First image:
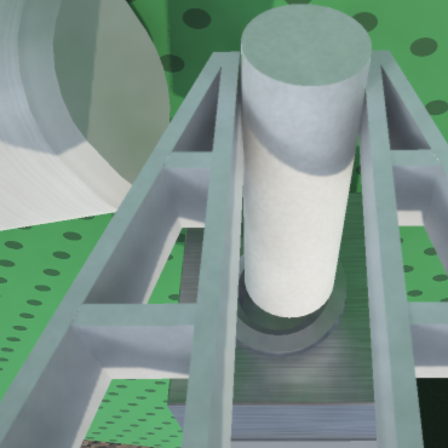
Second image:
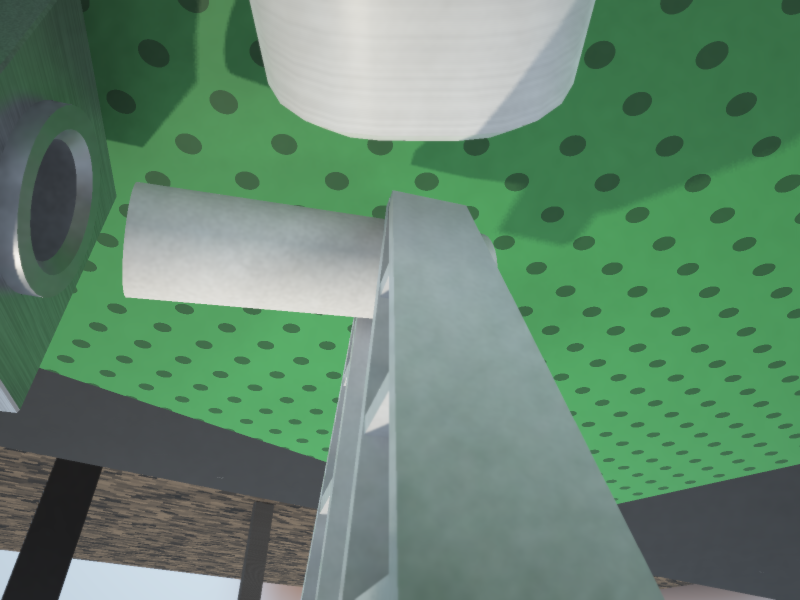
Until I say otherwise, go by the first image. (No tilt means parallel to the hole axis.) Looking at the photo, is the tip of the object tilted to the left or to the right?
To the left.

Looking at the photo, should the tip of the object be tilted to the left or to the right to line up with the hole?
To the right.

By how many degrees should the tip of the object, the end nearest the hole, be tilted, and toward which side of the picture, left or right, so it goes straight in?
4° to the right

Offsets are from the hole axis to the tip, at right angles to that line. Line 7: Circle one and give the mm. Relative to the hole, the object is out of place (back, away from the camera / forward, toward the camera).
Forward, toward the camera, 2.5 mm

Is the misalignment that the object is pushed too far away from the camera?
No

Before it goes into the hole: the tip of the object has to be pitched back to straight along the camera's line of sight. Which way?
Away from the lens

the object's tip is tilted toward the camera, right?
yes

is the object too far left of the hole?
no

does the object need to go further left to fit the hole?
yes
